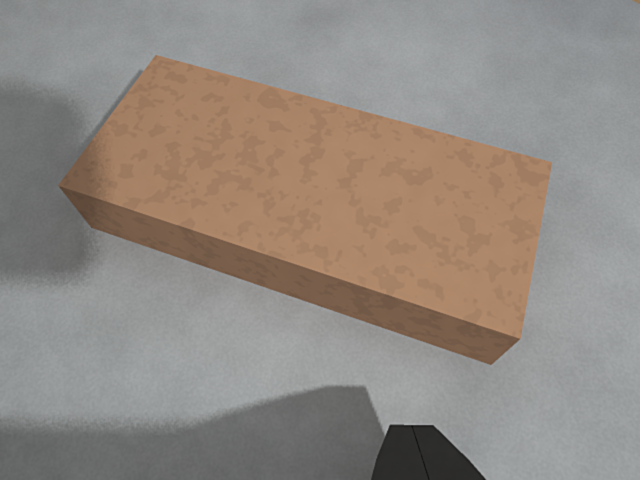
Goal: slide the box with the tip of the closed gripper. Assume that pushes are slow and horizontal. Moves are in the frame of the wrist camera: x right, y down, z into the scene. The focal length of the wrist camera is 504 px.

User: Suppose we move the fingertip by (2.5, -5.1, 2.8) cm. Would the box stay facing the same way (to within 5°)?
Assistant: No.

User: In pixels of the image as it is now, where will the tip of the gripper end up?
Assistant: (487, 195)

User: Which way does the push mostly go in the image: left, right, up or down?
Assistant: up

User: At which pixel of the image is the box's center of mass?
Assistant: (309, 196)

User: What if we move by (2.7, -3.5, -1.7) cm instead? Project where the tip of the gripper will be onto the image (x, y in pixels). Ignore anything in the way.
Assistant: (594, 267)
